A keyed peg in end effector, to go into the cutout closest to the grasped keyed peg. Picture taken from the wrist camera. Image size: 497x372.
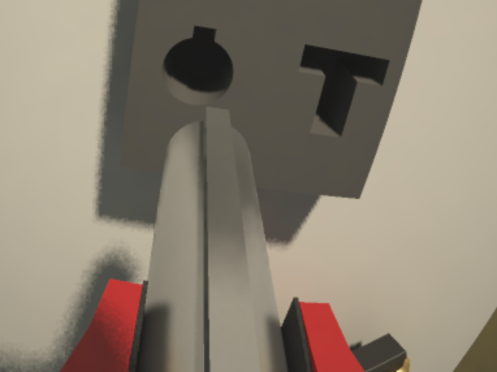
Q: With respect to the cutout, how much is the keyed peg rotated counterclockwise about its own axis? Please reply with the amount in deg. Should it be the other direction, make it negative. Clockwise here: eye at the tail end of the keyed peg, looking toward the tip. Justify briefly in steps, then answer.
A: Across its tip, its midline runs from (171, 150) to (243, 160)
Matched to the cutout, that would run from (171, 150) to (243, 160)
So it's rolled about 0°
Final answer: 0

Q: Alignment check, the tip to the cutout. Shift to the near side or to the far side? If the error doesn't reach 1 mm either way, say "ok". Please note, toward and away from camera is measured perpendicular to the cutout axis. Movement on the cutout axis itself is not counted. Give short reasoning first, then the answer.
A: Tip at (207, 155), cutout at (197, 72)
Gap along the axis ≈ 29.5 mm
Pushed straight in, it lands at (208, 103)
Its miss has a component of 30.8 px to the far side
Scale that way ≈ 3.41 px/mm
Offset = 30.8 / 3.41 = 9.0 mm
Final answer: Near side

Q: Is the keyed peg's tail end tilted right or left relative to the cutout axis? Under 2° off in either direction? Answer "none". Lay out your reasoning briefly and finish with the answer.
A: Tip at (207, 155)
50 mm back along its center line: (210, 341)
If it were straight, that would be at (204, 341)
The difference has a component of 6.6 px right
At about 7.83 px/mm, that's 6.6 / 7.83 = 0.8 mm
Its tail end leans asin(0.8 / 50) = 1° that way, so its tip points left
Final answer: none

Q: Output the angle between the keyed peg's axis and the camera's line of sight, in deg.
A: 29

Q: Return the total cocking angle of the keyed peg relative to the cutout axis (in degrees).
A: 1
